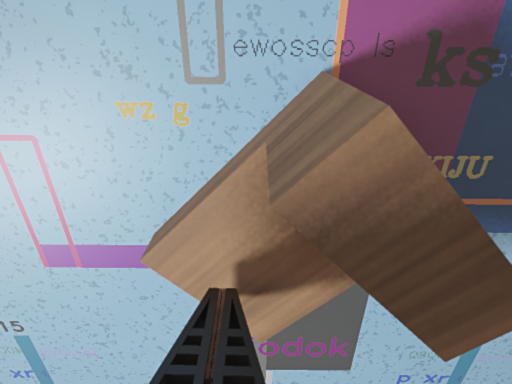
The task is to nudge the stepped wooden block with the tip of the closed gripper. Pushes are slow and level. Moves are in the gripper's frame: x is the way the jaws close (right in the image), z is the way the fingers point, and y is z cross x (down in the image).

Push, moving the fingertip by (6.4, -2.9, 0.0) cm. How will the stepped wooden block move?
It slides, and turns counterclockwise by about 30° (seen from above).
